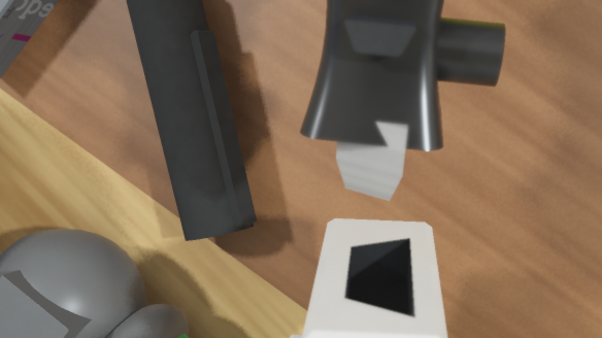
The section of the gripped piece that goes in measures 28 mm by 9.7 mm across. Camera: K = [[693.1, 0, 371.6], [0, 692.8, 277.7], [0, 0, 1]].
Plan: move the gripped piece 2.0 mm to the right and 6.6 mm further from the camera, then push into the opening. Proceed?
Not yet. That move goes the wrong way. Tilt the gripped piece's rear end 3° to the left, pivoting on its tip. Turn it 3° anticlockwise, as seen from its rear end. Shift the gripped piece 2.0 mm to the right and 6.6 mm nearer to the camera. Then push it straight in.
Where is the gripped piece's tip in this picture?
x=371, y=176
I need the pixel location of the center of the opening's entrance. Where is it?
x=380, y=271
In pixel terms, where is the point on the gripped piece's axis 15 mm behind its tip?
x=379, y=80
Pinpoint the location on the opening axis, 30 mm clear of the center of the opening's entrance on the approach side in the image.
x=388, y=78
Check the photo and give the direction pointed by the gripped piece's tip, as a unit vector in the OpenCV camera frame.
[-0.09, 0.88, 0.47]
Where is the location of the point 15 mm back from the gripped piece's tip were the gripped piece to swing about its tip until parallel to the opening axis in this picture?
x=374, y=79
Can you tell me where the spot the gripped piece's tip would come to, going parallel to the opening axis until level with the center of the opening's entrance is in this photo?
x=368, y=254
